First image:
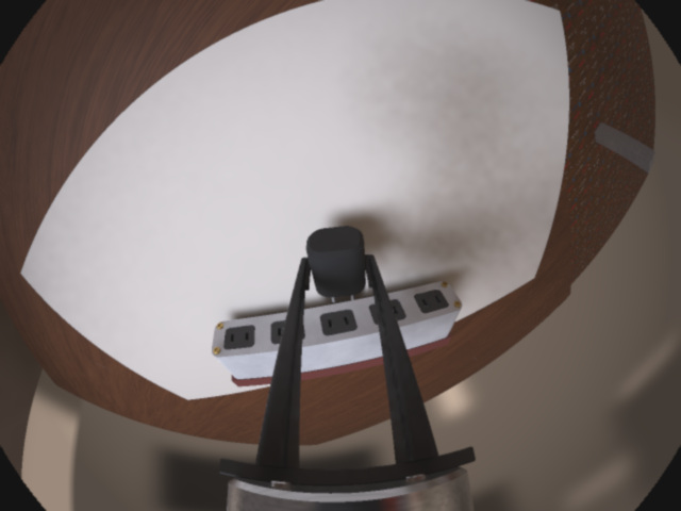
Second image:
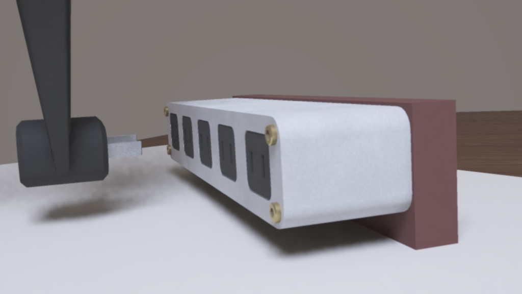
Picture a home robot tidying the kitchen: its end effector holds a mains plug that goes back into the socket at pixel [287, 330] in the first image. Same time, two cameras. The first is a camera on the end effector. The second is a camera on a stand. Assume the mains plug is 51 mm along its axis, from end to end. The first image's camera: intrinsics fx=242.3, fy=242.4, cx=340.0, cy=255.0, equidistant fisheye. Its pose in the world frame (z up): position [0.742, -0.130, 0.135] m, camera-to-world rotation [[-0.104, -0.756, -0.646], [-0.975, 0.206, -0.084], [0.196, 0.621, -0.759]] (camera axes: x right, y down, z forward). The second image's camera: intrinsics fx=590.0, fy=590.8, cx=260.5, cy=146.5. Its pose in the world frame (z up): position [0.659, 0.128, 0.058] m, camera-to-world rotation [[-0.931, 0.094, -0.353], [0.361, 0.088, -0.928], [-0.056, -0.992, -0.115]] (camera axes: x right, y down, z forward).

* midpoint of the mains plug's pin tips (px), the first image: x=342, y=298
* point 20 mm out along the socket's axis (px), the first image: x=281, y=315
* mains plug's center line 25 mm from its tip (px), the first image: x=339, y=272
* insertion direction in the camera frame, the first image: [0.05, 0.77, 0.64]
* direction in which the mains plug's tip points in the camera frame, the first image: [0.10, 0.75, 0.66]
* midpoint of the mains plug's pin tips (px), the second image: x=139, y=144
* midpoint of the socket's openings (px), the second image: x=226, y=152
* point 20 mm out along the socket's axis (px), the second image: x=176, y=156
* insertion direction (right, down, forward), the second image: [0.95, -0.09, 0.30]
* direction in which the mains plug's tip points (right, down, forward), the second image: [0.93, -0.08, 0.35]
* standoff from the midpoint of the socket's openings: 29.0 mm
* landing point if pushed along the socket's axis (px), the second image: x=202, y=139
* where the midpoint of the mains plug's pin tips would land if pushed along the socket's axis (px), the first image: x=344, y=322
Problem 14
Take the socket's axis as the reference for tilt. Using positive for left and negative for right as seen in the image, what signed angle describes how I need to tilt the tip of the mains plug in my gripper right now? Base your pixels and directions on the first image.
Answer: 2.8°
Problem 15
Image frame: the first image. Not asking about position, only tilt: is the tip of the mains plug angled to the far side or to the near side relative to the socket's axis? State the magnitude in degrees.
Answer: 0.7° to the far side
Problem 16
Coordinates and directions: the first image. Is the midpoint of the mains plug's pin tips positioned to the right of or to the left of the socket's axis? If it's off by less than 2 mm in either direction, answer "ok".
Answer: right
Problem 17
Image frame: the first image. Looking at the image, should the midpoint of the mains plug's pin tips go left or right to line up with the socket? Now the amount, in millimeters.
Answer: 44.2 mm left
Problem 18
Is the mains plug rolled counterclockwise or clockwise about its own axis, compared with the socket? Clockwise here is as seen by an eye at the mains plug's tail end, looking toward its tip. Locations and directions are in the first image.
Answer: clockwise
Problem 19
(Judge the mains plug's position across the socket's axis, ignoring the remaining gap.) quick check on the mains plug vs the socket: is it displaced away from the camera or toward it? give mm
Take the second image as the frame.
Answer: away from the camera, 43.9 mm
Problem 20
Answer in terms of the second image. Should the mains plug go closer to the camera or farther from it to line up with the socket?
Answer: Closer
